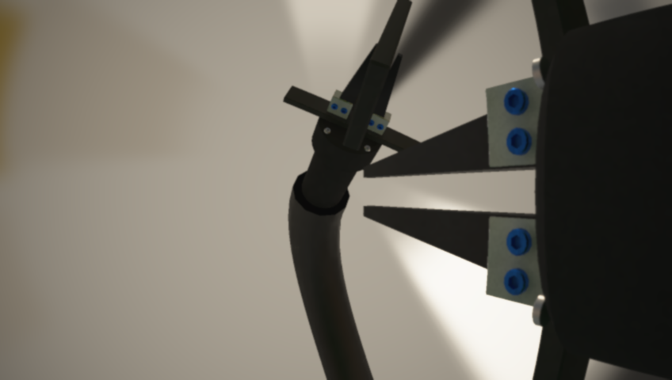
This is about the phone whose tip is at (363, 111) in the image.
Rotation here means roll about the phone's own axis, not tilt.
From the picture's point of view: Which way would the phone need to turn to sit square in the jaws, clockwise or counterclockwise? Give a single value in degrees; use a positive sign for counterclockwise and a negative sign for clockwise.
-5.1
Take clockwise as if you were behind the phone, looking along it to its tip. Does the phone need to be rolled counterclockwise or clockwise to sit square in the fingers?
Counterclockwise
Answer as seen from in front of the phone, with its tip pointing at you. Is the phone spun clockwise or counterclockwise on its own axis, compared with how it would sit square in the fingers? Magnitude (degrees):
5.1 degrees counterclockwise
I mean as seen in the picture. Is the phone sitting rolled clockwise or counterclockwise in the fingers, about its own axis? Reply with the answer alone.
Counterclockwise
